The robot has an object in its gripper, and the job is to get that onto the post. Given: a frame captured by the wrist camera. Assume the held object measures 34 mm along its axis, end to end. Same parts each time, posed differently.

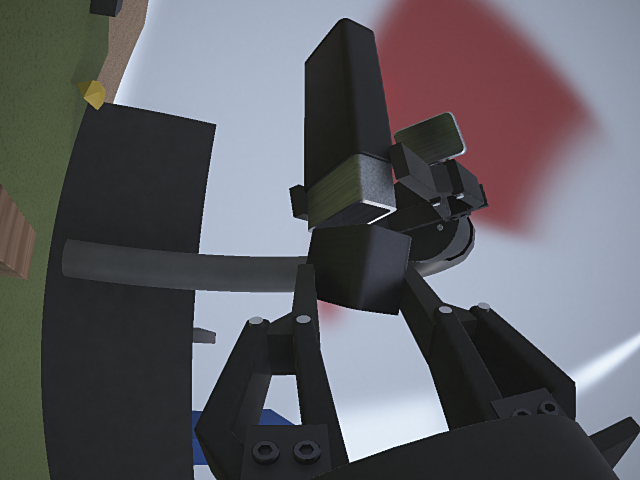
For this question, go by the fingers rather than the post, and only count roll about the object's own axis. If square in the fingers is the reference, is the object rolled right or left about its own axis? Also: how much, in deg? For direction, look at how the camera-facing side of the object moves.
26° right

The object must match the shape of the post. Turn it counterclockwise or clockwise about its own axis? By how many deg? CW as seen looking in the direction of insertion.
1° clockwise

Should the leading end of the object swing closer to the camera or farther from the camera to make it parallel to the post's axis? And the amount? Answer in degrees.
9° farther

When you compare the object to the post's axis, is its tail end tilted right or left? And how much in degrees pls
13° left

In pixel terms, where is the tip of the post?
(349, 221)

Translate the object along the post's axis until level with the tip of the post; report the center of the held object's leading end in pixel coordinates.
(357, 216)

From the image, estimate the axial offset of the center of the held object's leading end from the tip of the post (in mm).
8.2

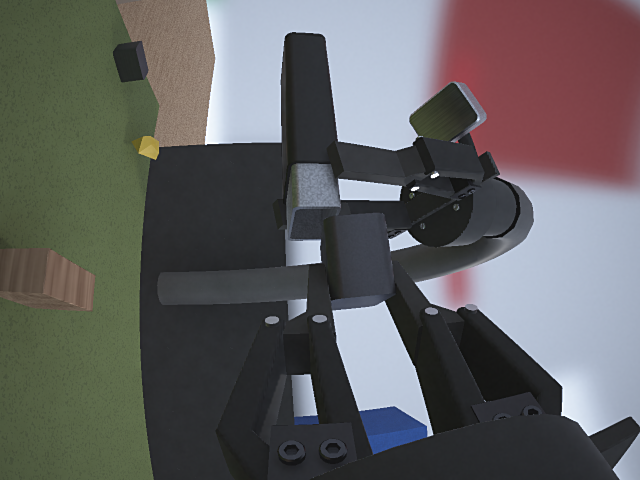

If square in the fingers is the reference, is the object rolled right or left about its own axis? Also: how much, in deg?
0°

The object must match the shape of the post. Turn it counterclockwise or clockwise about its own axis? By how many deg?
7° clockwise

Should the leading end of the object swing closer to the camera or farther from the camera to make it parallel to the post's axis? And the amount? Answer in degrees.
2° farther

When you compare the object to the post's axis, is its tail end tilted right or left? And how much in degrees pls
1° right

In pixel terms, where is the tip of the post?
(311, 225)

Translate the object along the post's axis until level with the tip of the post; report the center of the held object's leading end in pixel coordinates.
(346, 213)

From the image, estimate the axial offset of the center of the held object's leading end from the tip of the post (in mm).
10.0

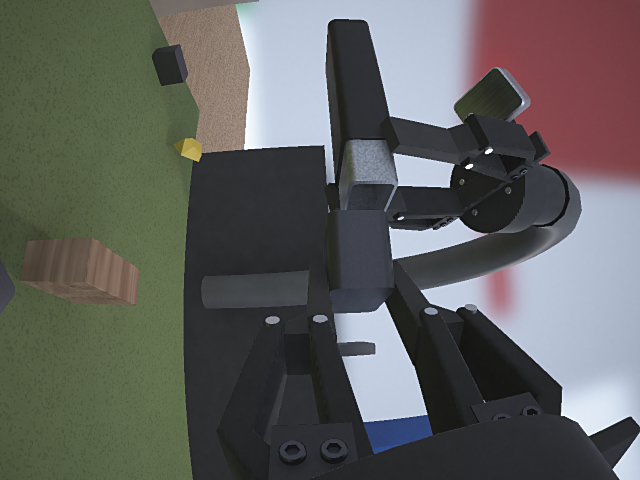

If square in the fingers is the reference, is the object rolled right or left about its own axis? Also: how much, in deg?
0°

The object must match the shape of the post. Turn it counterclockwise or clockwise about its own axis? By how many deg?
0°

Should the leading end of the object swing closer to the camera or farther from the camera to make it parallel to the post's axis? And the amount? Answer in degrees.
2° closer

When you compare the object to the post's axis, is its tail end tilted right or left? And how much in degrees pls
1° left

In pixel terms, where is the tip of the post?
(367, 204)

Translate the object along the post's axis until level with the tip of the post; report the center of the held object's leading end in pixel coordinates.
(349, 205)

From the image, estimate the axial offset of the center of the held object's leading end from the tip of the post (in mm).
15.5

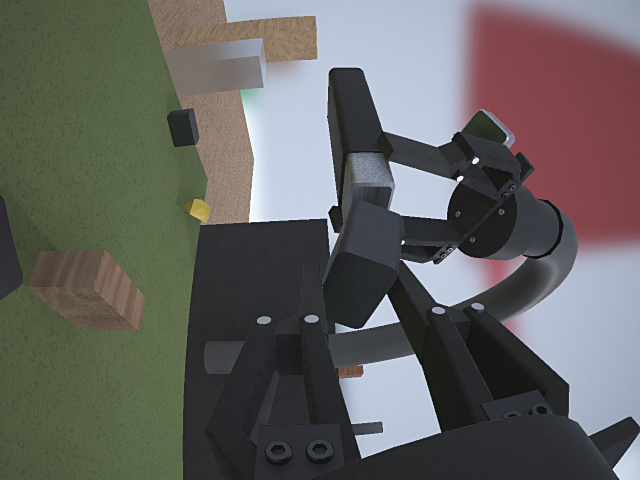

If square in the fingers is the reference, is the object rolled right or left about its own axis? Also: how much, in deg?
13° right

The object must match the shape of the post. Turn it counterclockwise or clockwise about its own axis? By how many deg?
12° counterclockwise

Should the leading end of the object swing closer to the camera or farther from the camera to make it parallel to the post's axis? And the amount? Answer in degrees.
13° closer

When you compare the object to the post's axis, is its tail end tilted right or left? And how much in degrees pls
15° left

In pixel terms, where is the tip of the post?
(368, 213)

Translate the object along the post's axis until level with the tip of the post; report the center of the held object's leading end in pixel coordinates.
(358, 213)

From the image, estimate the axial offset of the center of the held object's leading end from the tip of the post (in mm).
19.9
